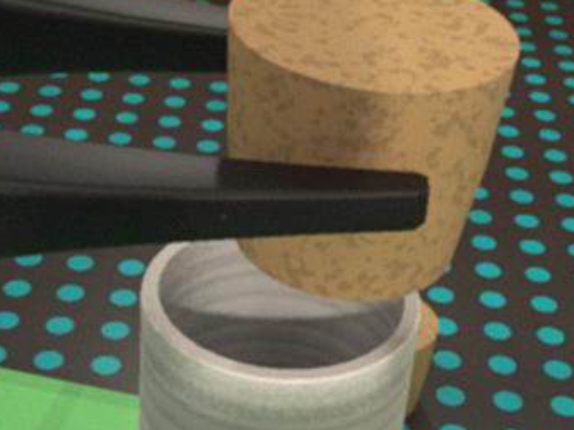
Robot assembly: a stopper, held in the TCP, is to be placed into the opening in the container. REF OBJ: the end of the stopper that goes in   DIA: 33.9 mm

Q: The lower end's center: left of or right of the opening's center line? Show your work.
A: Lower end at x=342, y=234, opening at x=281, y=291
Gap along the axis ≈ 11.1 mm
Pushed straight in, it lands at x=335, y=300
Its miss has a component of 54.1 px right
Scale that way ≈ 7.12 px/mm
Offset = 54.1 / 7.12 = 7.6 mm
So: Right
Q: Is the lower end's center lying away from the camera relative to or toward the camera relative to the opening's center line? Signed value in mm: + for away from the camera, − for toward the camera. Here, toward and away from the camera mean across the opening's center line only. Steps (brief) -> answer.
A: Lower end at x=342, y=234, opening at x=281, y=291
Gap along the axis ≈ 11.1 mm
Pushed straight in, it lands at x=335, y=300
Its miss has a component of 4.1 px toward the camera
Scale that way ≈ 4.16 px/mm
Offset = 4.1 / 4.16 = 1.0 mm
So: -1.0
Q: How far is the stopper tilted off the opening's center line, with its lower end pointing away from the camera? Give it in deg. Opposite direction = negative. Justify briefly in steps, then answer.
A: If it were straight, the stopper would be seen about 57° from end-on
It's seen about 57° from end-on
Its top leans 57 - 57 = 0°
So: 0
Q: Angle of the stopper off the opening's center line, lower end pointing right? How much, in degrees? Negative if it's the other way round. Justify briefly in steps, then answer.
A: Lower end at x=342, y=234
30 mm back along its center line: x=372, y=34
If it were straight, that would be at x=366, y=32
The difference has a component of 6.2 px right
At about 8.11 px/mm, that's 6.2 / 8.11 = 0.8 mm
Its top leans asin(0.8 / 30) = 2° that way, so its lower end points left
So: -2
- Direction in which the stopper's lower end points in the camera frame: [-0.10, 0.84, 0.53]
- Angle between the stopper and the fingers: 92°
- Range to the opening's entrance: 18.4 cm
